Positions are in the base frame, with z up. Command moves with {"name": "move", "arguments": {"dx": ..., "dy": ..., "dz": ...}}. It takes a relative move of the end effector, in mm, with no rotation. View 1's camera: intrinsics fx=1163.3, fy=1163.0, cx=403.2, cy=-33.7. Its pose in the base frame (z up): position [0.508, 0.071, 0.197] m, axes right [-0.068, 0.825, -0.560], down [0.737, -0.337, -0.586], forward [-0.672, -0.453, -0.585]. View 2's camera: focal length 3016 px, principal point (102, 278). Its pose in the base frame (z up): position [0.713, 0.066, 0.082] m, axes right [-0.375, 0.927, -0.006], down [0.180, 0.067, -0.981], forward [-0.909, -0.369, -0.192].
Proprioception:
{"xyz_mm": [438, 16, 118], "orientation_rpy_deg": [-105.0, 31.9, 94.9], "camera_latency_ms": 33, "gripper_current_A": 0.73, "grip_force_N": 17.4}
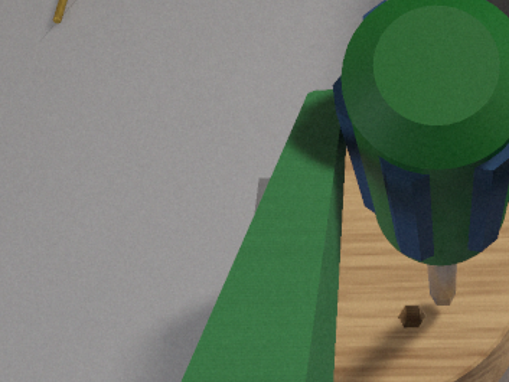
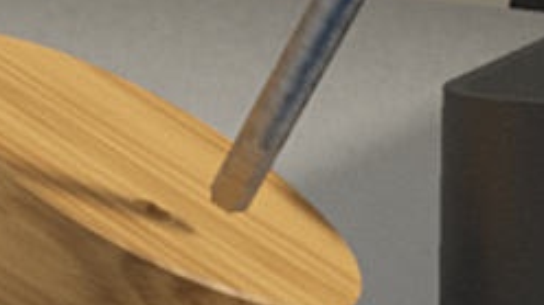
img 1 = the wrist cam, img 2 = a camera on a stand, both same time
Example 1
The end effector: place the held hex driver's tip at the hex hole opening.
{"name": "move", "arguments": {"dx": 2, "dy": -8, "dz": -1}}
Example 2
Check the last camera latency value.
33 ms
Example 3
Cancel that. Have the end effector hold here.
{"name": "move", "arguments": {"dx": 0, "dy": 0, "dz": 0}}
